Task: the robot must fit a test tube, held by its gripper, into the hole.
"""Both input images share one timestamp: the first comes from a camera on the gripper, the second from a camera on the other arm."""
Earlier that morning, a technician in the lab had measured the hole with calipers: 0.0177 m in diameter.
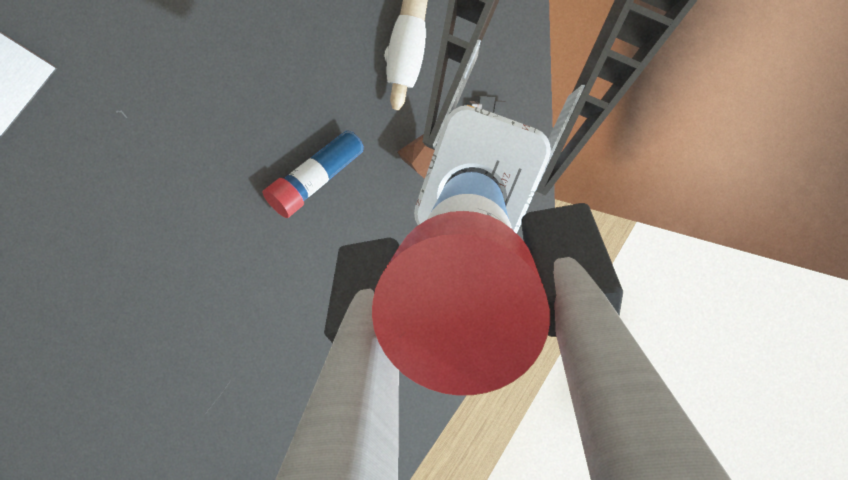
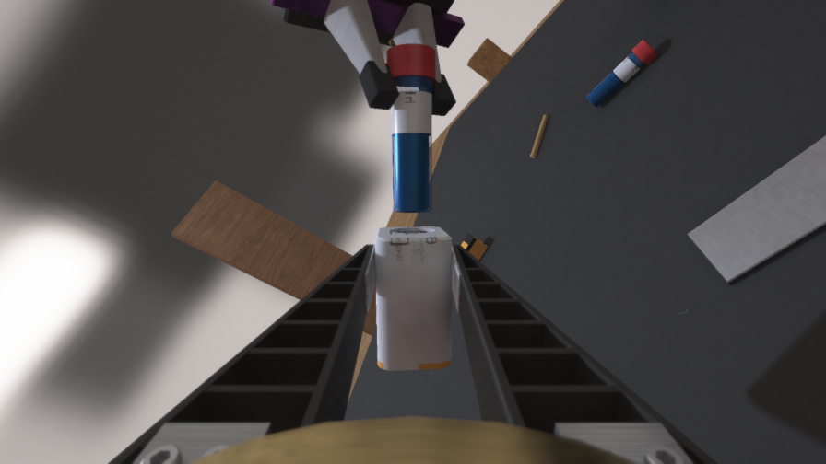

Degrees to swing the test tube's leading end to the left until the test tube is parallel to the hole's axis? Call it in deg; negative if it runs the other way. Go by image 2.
0
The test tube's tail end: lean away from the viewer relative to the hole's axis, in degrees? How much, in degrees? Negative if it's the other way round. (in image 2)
0
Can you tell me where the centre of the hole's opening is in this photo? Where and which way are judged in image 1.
[471, 198]
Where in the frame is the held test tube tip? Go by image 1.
[471, 203]
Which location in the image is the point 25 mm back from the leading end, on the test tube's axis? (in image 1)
[468, 227]
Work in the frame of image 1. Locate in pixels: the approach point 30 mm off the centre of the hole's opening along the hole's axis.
[469, 223]
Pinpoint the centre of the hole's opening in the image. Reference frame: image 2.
[412, 230]
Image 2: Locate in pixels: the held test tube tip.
[412, 211]
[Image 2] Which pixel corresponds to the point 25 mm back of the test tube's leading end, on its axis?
[412, 153]
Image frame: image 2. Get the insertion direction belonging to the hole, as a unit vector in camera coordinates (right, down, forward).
[0.01, 0.99, 0.13]
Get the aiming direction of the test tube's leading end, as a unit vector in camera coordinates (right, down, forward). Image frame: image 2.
[0.01, 0.99, 0.12]
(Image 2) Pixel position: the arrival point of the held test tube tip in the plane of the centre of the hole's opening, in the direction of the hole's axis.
[412, 230]
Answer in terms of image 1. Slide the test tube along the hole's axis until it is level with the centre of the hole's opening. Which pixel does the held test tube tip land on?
[471, 197]
